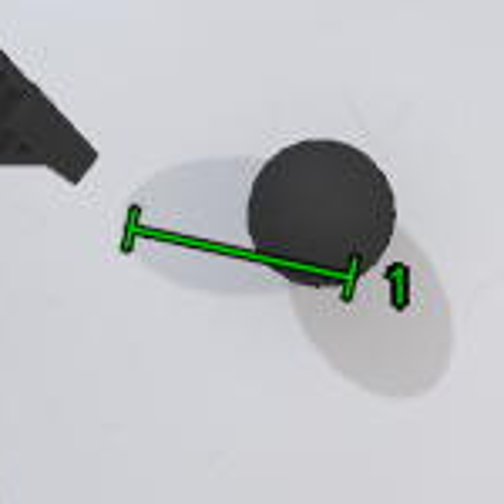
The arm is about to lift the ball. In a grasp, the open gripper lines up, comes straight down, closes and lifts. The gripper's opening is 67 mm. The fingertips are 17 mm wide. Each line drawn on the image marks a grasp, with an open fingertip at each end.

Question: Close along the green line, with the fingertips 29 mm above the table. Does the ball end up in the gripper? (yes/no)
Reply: no
